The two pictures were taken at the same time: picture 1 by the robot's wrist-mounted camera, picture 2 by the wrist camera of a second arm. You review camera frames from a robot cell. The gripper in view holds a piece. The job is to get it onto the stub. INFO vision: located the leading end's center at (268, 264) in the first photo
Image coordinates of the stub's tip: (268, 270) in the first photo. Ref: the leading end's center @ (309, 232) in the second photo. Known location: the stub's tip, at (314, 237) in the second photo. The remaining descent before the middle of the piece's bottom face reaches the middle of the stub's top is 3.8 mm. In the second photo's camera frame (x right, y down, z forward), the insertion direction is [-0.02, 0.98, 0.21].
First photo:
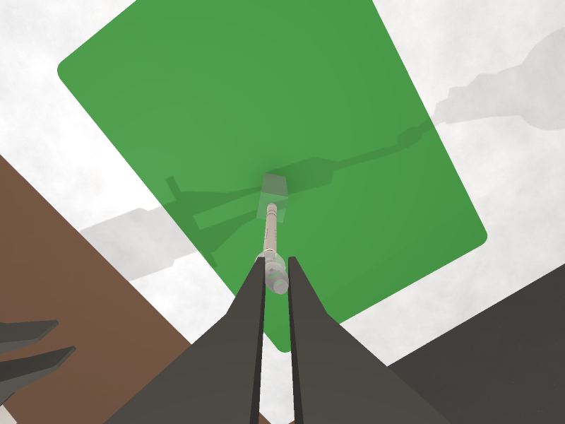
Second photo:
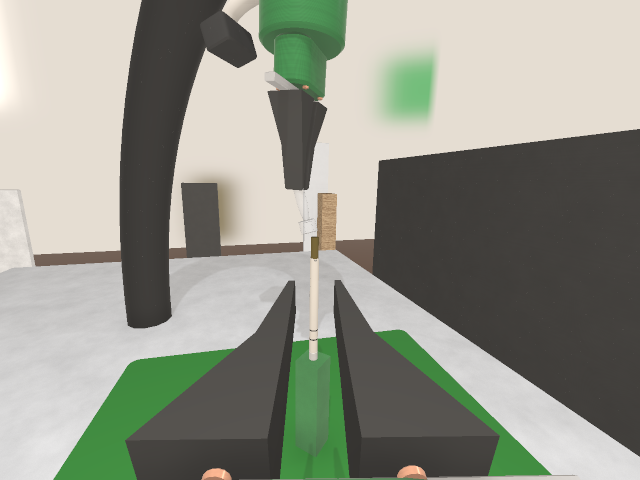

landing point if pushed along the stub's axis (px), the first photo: (268, 261)
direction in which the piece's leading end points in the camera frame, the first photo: [-0.12, 0.03, 0.99]
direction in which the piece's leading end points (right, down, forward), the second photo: [0.25, 0.97, 0.00]
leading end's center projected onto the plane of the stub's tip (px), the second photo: (309, 236)
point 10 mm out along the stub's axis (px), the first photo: (268, 278)

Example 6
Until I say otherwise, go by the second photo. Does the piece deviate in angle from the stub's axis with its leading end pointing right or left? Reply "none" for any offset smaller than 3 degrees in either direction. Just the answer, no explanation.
right

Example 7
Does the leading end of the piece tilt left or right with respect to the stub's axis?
right

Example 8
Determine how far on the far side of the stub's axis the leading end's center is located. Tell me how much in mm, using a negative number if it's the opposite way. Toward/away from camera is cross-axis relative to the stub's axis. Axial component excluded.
2

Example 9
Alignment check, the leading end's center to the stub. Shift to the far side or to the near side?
near side
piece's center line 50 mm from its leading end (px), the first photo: (278, 282)
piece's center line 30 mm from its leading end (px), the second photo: (301, 201)
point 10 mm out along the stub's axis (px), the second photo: (315, 226)

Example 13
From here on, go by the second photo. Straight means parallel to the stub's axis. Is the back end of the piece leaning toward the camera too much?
No

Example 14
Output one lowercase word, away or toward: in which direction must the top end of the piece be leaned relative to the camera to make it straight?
toward

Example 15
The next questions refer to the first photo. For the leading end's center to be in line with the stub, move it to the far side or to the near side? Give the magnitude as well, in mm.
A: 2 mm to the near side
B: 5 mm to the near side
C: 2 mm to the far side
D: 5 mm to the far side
D

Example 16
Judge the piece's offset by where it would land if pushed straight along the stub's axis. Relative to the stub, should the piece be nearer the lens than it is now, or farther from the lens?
Farther
